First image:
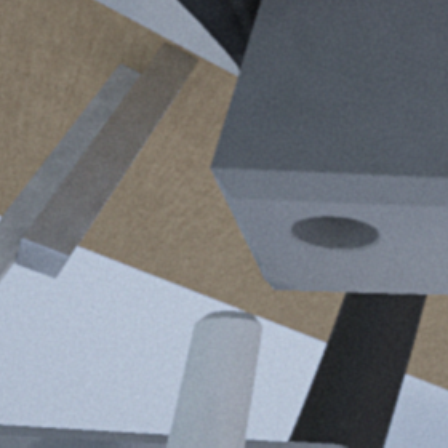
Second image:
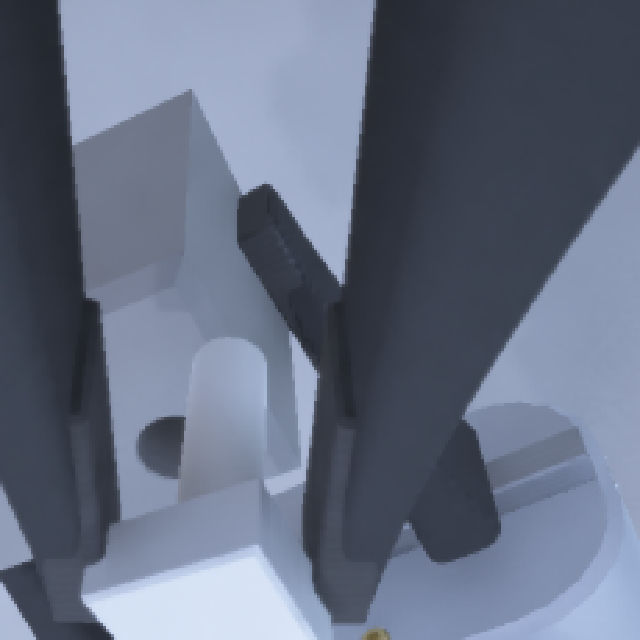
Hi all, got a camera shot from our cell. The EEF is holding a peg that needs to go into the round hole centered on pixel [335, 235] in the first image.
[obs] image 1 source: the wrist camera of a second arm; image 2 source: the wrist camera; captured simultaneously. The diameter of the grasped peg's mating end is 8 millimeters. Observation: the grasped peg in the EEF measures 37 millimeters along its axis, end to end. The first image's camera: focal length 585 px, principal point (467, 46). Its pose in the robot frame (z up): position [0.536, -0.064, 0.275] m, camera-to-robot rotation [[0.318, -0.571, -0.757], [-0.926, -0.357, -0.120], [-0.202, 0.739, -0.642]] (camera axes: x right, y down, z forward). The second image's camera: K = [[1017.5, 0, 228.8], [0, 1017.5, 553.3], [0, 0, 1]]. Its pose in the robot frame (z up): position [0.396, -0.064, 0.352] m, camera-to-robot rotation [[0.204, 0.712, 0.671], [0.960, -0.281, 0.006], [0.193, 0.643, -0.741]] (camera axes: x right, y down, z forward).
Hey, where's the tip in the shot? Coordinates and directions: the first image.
(230, 316)

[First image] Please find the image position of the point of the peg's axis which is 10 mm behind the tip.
(212, 412)

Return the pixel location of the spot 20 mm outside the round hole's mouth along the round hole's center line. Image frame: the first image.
(304, 446)

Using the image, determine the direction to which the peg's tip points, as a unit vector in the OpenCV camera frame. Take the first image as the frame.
[-0.05, -0.78, 0.62]

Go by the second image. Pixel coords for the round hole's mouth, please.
(177, 449)

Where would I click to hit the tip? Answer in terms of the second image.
(230, 363)

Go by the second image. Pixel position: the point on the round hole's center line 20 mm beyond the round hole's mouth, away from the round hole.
(172, 570)

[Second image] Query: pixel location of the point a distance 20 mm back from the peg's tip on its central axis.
(220, 491)

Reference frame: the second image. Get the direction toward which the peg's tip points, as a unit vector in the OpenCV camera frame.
[0.05, -0.72, 0.69]

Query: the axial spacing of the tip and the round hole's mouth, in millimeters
5.7

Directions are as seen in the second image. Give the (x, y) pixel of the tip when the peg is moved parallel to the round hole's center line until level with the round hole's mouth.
(230, 332)

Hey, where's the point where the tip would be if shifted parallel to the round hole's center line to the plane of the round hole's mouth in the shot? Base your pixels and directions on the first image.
(242, 270)

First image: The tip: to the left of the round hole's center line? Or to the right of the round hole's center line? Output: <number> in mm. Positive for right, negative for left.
-10.0

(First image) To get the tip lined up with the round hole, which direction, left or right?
right

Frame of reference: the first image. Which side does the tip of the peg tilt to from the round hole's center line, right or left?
left

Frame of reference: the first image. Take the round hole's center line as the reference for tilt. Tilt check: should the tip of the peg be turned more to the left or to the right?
right

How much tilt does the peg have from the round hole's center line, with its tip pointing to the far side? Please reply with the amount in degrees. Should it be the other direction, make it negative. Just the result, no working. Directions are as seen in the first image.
-1

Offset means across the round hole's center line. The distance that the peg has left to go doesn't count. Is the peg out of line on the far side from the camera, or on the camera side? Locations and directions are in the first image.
On the far side from the camera, 14.9 mm.
